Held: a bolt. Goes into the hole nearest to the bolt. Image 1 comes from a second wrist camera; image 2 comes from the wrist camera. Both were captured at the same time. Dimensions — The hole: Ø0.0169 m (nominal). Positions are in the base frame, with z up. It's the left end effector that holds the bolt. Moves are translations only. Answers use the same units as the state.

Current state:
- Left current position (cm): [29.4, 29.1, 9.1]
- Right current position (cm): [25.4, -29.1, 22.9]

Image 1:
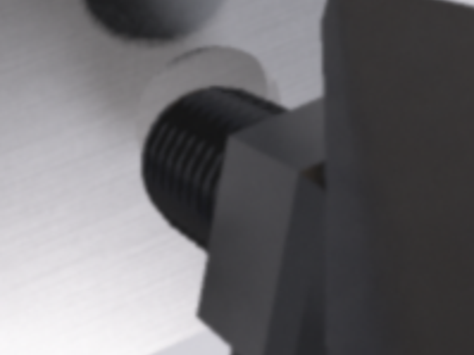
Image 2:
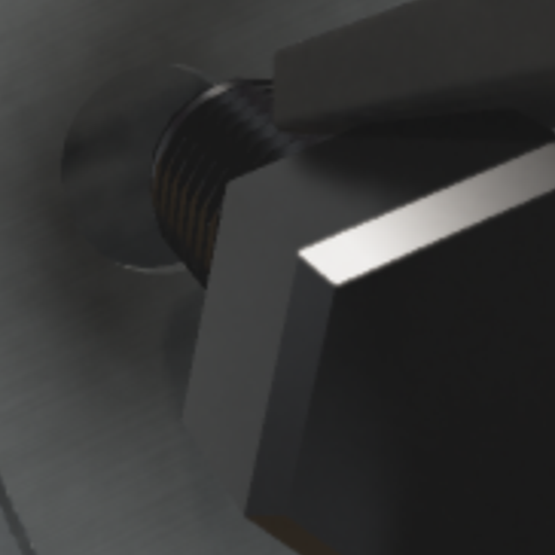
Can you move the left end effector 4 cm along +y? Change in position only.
[0.0, 4.0, 0.0]
